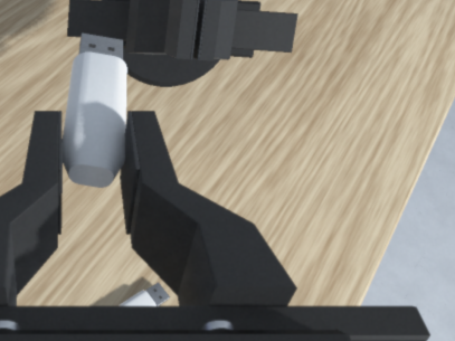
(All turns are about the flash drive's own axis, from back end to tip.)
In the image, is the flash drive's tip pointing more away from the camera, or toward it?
away

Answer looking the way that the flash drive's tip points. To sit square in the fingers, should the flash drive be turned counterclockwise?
yes

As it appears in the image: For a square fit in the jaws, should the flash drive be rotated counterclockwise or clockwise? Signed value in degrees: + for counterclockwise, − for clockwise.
8
